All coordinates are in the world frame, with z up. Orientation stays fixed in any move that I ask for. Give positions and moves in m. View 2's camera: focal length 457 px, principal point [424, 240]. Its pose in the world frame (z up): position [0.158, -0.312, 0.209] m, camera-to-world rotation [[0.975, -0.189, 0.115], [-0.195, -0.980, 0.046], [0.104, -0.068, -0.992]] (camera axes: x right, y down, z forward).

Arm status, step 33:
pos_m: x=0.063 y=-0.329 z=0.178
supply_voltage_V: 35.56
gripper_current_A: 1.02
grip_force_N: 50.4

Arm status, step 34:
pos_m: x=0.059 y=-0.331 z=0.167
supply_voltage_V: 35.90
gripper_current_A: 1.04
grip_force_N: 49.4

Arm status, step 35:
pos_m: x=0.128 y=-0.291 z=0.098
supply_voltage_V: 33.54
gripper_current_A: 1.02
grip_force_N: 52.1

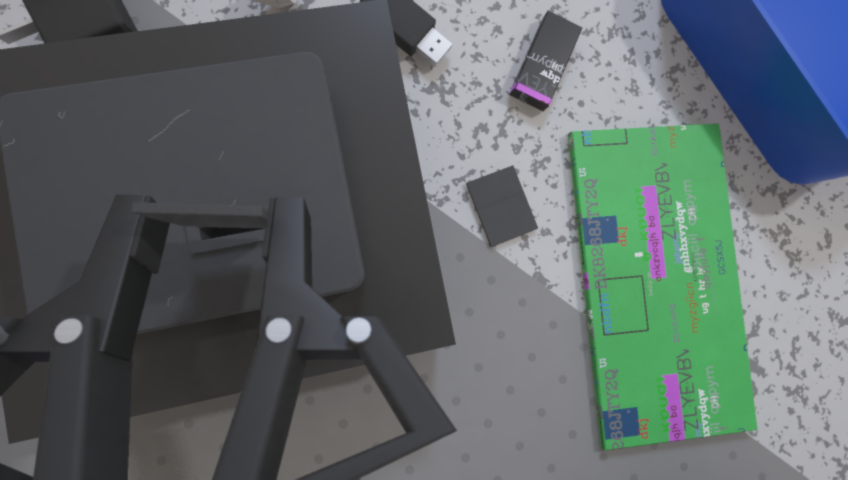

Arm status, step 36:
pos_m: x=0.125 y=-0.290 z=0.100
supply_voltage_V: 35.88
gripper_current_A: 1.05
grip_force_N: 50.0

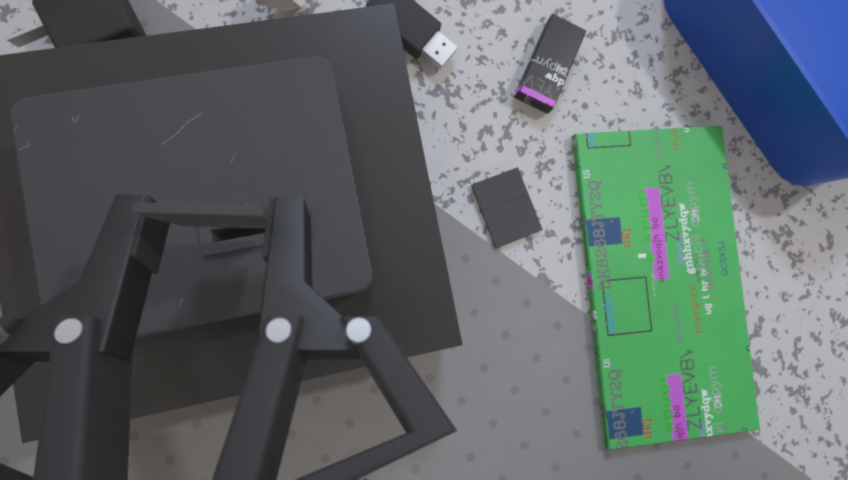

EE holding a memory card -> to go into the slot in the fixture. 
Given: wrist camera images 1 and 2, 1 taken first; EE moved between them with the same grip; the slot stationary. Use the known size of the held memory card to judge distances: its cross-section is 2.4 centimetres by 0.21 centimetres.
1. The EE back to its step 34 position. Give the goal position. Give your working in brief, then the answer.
Now at x=0.125 y=-0.290 z=0.100
Move by x=-0.066 y=-0.041 z=0.067
x: 0.125 - 0.066 = 0.059
y: -0.290 - 0.041 = -0.331
z: 0.100 + 0.067 = 0.167
So: x=0.059 y=-0.331 z=0.167
